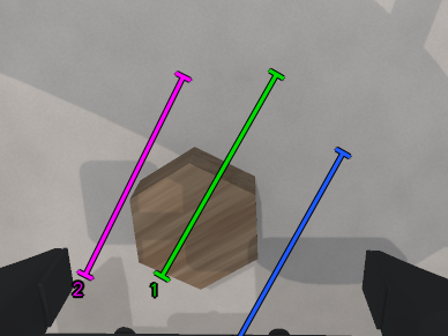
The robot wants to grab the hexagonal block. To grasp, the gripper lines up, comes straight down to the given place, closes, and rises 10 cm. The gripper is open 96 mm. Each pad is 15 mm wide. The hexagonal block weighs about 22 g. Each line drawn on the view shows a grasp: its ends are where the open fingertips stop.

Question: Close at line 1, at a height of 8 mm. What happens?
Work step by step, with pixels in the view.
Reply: Open fingertips: (161, 276) and (276, 74)
Way in: clear.
The fingers overlap it by 11 mm from their tips.
Width at the pads: 46 mm
Once gripped, the pads press on it head-on.
Weight: about 22 g
Center of mass: (197, 218), 1 mm horizontally from the middle of where it's gripped
The pads can hold that.
Answer: It's held firmly, and lifts cleanly.
